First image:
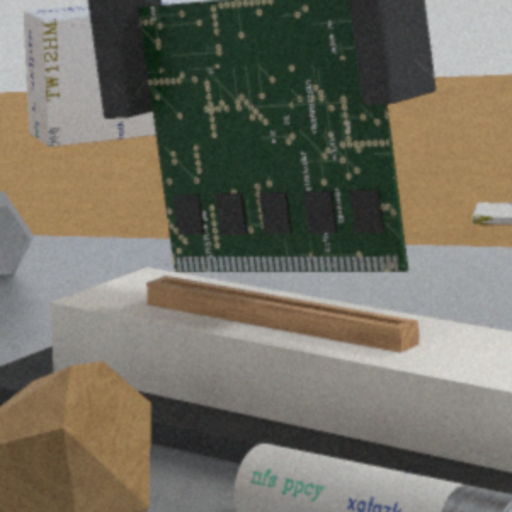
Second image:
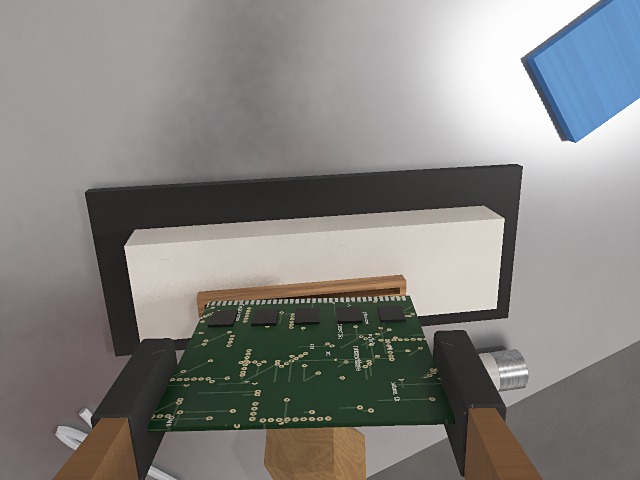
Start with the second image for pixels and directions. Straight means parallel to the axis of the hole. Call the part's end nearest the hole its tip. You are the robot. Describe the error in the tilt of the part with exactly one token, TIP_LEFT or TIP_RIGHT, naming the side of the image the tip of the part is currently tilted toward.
TIP_RIGHT

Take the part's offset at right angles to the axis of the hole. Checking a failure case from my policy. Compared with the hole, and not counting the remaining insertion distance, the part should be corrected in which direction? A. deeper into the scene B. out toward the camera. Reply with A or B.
A

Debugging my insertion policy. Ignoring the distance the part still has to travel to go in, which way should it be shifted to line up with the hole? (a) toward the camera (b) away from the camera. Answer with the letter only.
b

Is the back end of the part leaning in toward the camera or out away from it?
toward

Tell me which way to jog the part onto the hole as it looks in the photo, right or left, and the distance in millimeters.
Left, 1.6 millimeters

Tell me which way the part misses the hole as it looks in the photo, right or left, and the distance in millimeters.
Right, 1.6 millimeters

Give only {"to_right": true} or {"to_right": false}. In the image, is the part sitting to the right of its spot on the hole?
{"to_right": true}
